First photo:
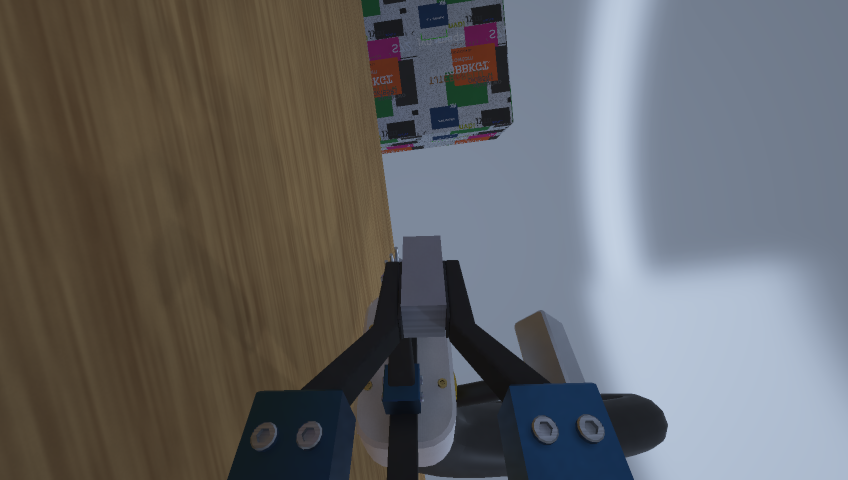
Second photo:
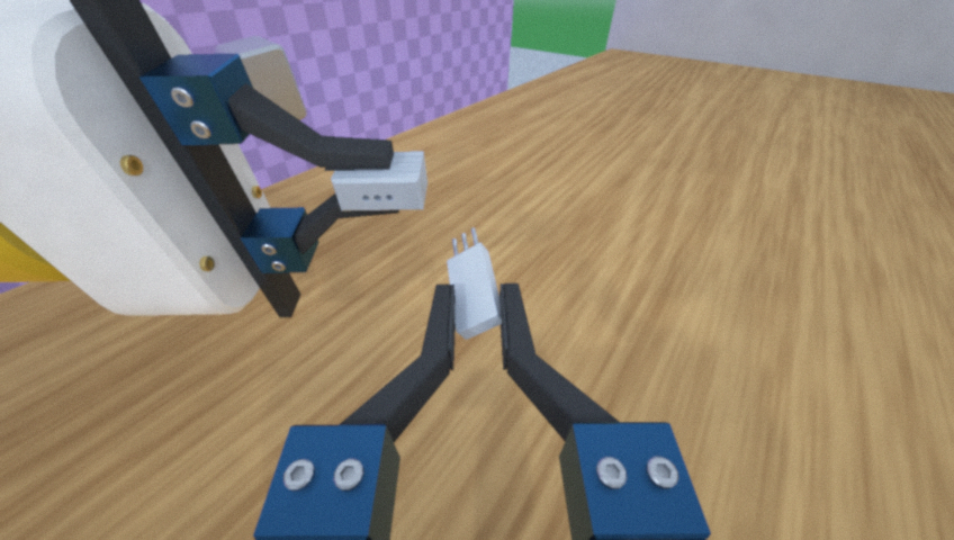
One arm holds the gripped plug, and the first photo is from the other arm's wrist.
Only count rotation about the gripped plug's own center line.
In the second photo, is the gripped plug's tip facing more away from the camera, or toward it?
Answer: Away
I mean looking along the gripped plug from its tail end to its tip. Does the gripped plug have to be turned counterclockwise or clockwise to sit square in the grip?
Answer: Clockwise
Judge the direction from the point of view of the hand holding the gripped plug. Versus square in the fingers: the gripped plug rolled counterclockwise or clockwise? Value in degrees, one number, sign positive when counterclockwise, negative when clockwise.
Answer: +29
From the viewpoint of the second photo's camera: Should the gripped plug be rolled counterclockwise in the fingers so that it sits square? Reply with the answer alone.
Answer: No
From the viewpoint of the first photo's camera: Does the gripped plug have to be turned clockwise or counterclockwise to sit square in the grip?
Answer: Counterclockwise
